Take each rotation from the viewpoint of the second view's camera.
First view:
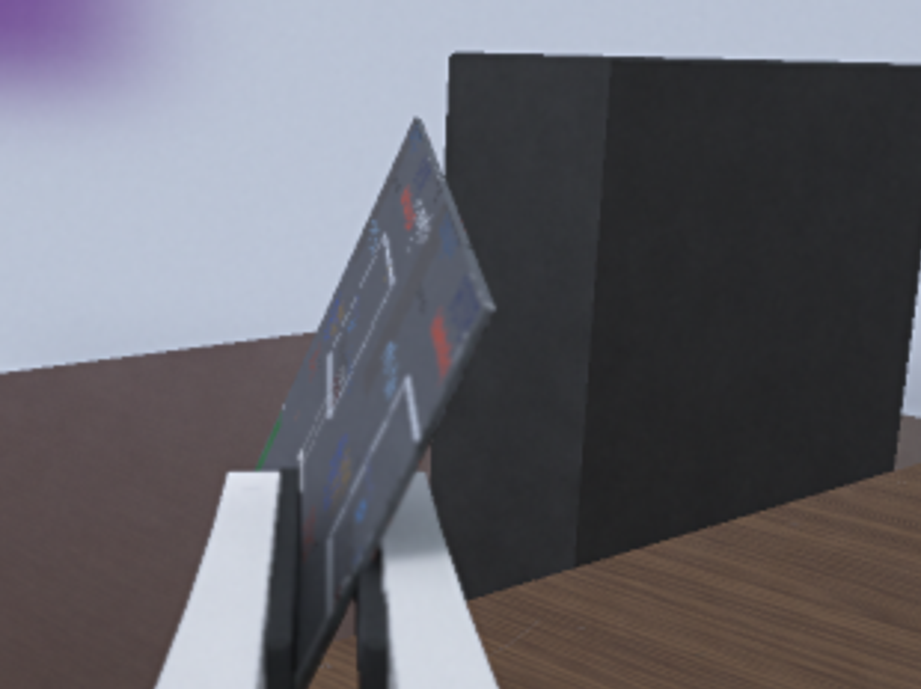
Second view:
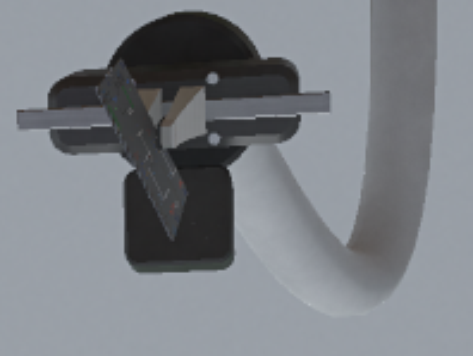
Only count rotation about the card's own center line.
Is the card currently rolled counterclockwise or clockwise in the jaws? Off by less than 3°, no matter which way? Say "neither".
Counterclockwise
